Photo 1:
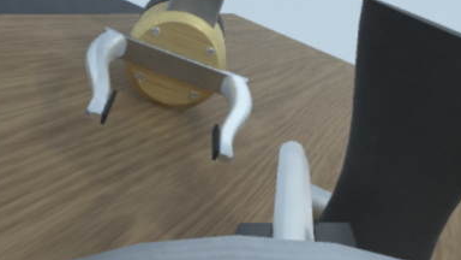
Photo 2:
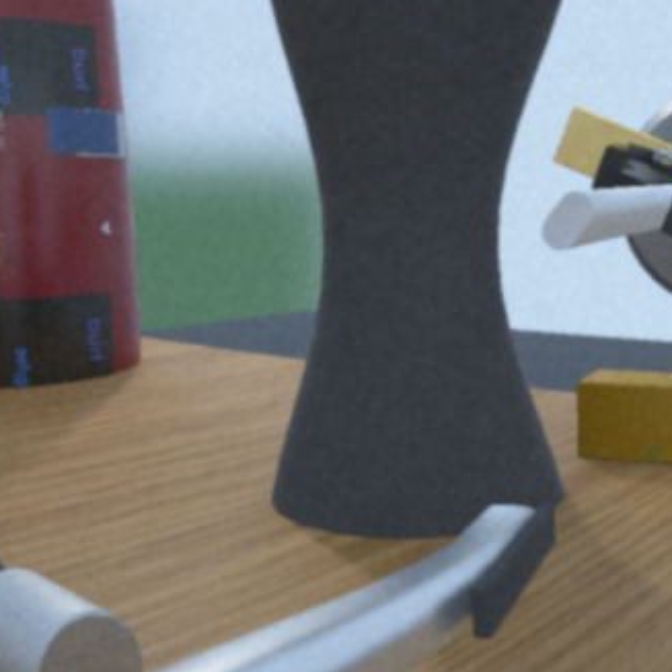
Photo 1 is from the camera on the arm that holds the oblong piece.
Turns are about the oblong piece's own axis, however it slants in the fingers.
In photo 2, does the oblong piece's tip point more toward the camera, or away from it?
Toward
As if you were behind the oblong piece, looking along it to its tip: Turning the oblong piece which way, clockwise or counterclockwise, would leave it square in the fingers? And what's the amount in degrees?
Clockwise, 18°
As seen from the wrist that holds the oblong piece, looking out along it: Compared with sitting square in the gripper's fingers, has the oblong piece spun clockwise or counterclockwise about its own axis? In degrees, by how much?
Counterclockwise, 18°
